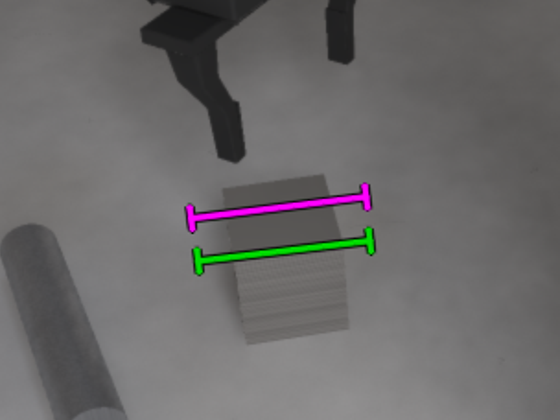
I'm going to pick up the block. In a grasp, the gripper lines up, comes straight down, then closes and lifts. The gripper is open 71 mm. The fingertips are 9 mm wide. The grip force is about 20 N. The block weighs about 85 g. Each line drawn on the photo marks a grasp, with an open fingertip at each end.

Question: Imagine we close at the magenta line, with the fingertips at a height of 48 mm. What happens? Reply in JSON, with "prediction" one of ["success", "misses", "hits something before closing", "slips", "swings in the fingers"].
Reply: {"prediction": "misses"}
